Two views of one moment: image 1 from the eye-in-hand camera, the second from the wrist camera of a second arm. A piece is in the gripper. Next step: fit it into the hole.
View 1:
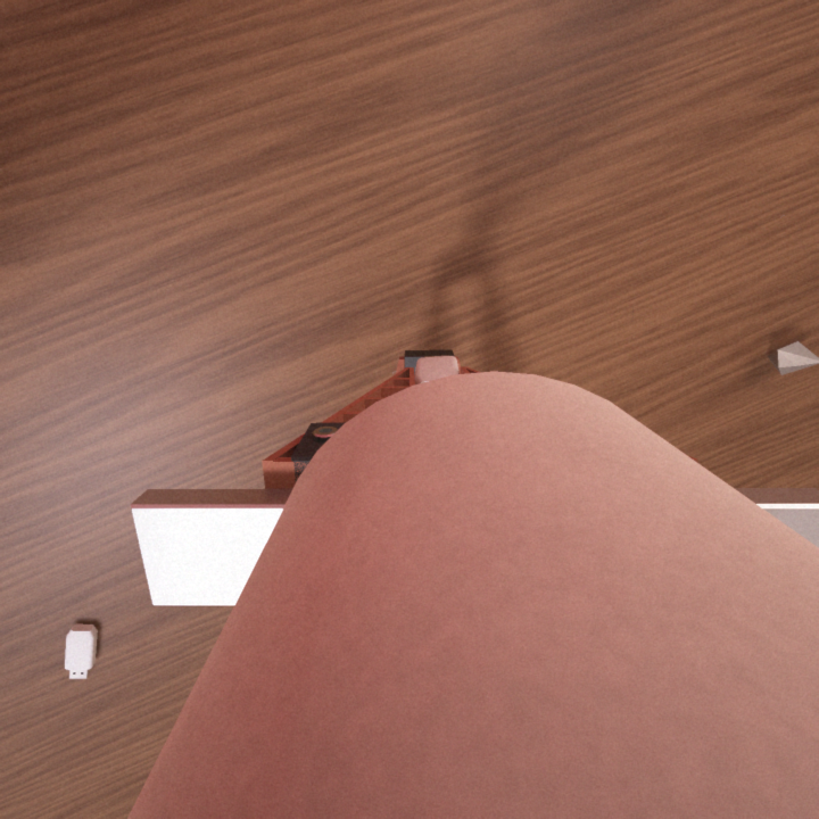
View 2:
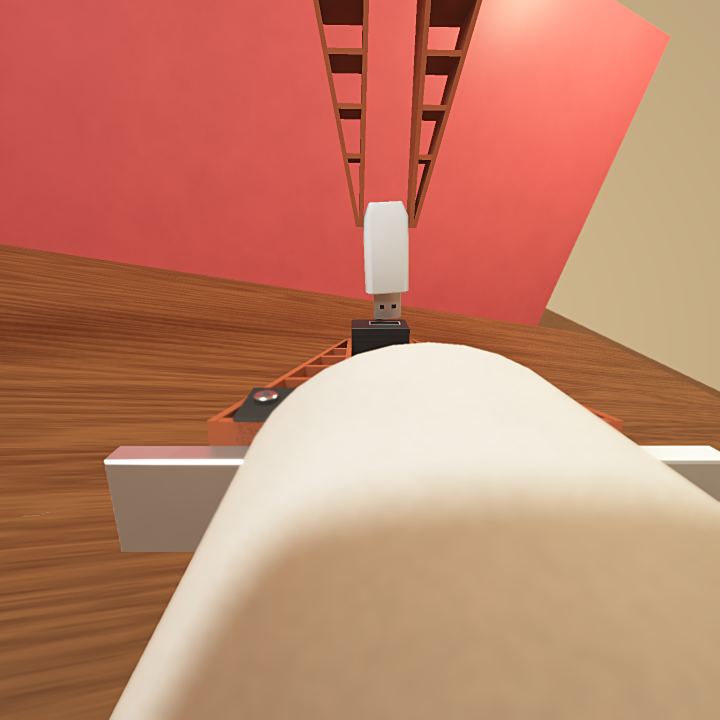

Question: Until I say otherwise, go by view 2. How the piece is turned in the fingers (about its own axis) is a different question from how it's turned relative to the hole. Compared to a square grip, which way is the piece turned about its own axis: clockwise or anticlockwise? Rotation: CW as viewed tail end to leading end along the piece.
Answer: Anticlockwise
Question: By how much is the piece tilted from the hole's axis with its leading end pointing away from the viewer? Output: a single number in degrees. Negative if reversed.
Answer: 0
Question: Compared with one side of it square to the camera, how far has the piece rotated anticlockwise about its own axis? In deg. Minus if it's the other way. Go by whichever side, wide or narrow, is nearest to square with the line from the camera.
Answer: 9
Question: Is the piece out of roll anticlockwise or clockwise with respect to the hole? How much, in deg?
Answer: 4° anticlockwise
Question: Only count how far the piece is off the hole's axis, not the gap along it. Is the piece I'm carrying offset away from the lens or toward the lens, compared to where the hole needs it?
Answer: It's offset away from the lens.
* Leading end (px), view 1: (437, 360)
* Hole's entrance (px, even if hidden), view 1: (433, 368)
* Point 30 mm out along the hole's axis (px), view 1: (436, 384)
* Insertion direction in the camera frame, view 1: [0.03, -0.31, 0.95]
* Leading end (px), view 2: (387, 317)
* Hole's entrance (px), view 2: (384, 322)
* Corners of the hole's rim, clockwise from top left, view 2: (370, 321), (398, 321), (399, 324), (370, 324)
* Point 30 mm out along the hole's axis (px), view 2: (386, 254)
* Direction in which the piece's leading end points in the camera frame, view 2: [0.05, 0.94, 0.35]
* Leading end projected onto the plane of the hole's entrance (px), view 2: (387, 320)
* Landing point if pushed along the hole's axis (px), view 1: (437, 359)
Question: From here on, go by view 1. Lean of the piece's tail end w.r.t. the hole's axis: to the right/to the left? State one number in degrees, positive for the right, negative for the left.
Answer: -3
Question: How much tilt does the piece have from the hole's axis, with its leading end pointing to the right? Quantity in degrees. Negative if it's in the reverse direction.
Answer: 3
